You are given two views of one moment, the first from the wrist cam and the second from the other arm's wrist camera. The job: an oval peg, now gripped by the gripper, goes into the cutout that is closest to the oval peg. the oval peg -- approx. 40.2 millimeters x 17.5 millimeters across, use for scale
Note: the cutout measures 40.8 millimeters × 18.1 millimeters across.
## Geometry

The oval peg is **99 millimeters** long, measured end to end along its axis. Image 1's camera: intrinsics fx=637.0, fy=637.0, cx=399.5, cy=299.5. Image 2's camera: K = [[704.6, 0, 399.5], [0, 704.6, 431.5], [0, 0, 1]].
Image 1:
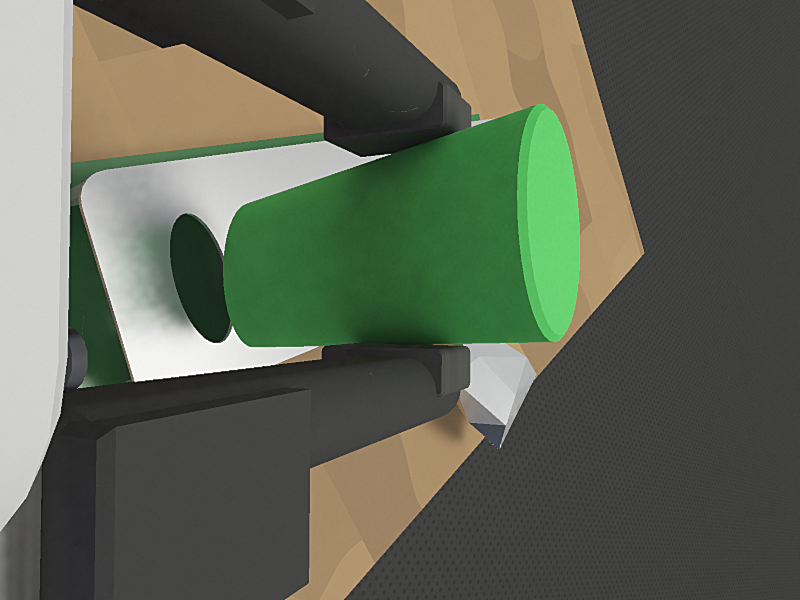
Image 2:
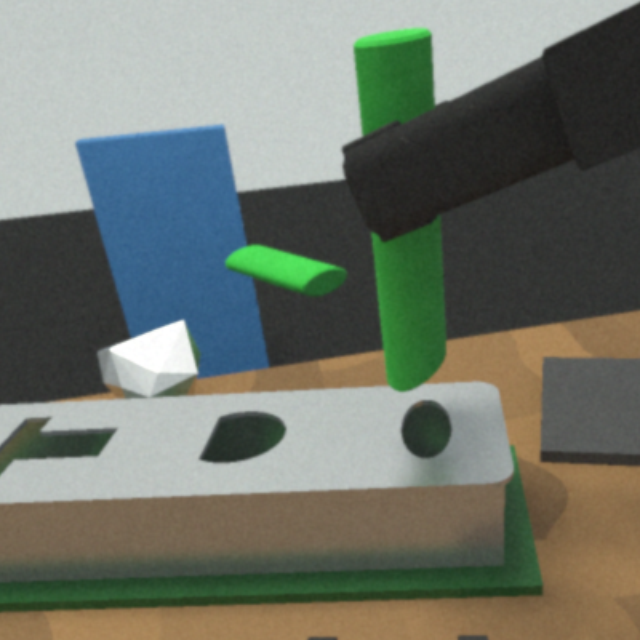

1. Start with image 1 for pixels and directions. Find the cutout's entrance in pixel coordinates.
(203, 279)

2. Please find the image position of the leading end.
(250, 275)

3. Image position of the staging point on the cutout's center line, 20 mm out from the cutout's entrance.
(235, 275)

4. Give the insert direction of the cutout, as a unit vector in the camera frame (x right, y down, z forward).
[-0.69, 0.04, 0.73]

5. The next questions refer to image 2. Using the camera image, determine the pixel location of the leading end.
(417, 364)

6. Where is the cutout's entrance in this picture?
(426, 427)

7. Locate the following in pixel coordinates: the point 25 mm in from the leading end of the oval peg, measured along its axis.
(412, 295)

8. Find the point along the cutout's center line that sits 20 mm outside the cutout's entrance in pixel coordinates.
(423, 377)

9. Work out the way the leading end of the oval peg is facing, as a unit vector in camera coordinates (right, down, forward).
[0.08, 0.84, 0.54]

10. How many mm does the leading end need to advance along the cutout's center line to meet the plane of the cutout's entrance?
24.4 mm

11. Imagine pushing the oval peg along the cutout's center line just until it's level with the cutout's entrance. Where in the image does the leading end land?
(421, 426)

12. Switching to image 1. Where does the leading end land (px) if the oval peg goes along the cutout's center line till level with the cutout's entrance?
(209, 280)

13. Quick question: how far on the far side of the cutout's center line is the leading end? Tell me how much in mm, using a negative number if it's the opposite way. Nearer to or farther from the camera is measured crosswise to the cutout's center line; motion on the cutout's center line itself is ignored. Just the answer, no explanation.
1.8

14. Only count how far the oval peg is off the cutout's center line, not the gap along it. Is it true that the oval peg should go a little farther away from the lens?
No

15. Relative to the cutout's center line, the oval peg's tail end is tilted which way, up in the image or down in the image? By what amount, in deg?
1.6 deg up

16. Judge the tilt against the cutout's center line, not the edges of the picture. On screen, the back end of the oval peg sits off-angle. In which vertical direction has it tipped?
Up

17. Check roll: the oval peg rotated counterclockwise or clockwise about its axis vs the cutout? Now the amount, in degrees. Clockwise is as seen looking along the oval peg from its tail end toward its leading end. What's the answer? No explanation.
16.6 deg clockwise

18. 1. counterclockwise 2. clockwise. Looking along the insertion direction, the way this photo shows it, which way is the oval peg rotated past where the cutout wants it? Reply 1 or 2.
2

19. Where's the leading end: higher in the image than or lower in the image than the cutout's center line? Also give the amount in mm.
0.6 mm lower
